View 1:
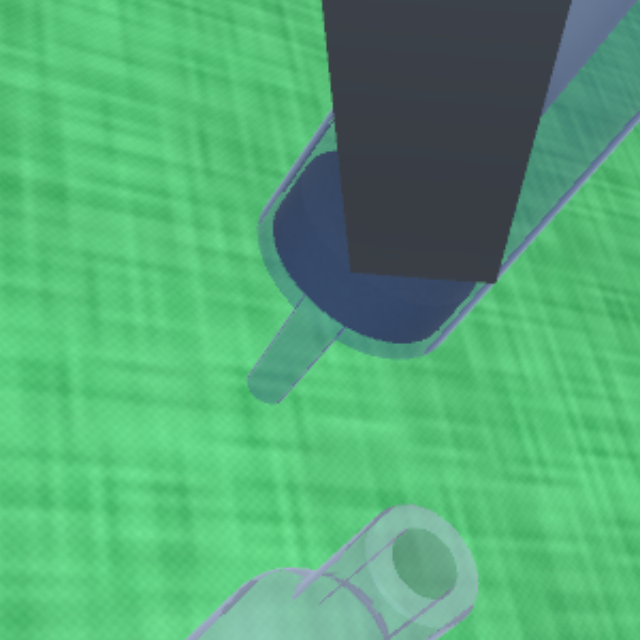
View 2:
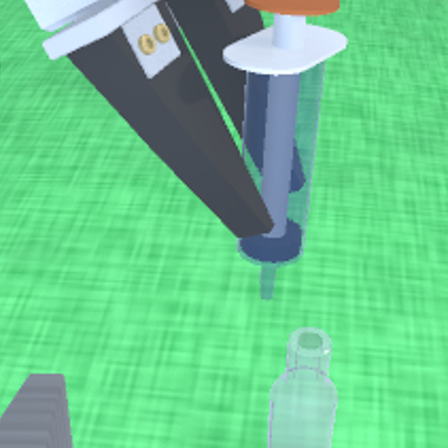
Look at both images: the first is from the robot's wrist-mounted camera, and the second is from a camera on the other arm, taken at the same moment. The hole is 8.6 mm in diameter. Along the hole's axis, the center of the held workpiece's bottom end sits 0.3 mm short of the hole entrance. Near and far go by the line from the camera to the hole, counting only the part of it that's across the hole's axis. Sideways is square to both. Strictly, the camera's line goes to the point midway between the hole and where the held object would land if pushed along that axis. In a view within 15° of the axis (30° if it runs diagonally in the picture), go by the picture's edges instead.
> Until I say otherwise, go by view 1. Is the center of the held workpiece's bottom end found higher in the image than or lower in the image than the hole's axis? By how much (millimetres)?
Higher, 26.5 mm
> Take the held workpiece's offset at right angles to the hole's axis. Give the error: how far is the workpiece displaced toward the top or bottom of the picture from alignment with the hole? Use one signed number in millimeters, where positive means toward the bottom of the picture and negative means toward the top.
-26.5 mm
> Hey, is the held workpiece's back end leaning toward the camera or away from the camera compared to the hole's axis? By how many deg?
Away, 4 degrees
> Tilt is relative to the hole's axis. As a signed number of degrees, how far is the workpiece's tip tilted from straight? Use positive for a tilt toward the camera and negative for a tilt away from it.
+4°
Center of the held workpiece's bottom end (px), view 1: (265, 386)
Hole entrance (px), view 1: (425, 562)
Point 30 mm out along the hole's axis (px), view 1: (591, 427)
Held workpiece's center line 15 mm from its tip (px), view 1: (330, 304)
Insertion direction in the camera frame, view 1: [-0.52, 0.57, 0.63]
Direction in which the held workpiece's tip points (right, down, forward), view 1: [-0.52, 0.63, 0.58]
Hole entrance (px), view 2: (310, 340)
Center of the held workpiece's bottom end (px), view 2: (266, 295)
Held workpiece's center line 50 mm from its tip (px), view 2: (276, 173)
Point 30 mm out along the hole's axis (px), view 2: (317, 273)
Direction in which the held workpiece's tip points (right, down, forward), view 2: [-0.07, 0.70, 0.71]
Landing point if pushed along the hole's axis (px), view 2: (266, 296)
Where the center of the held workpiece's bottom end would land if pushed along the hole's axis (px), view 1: (264, 388)
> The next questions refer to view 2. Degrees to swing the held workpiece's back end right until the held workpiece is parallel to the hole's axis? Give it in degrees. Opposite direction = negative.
-1
